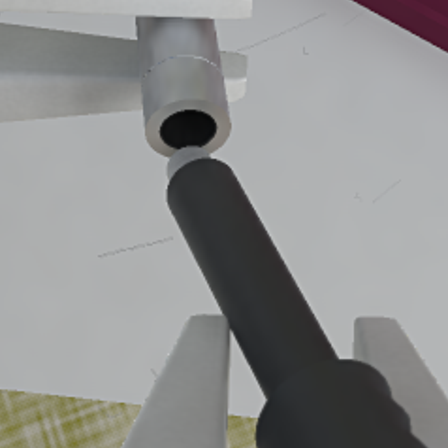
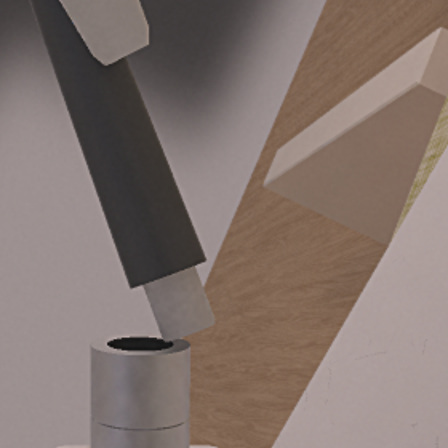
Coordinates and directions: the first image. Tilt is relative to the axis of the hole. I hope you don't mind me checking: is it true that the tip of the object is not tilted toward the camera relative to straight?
Yes
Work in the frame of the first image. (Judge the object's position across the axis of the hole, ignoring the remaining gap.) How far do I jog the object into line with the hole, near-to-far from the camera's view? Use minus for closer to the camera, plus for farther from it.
-4.9 mm
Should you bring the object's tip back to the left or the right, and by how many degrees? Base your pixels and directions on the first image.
The right, 11°
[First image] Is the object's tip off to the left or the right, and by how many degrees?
The left, 11°
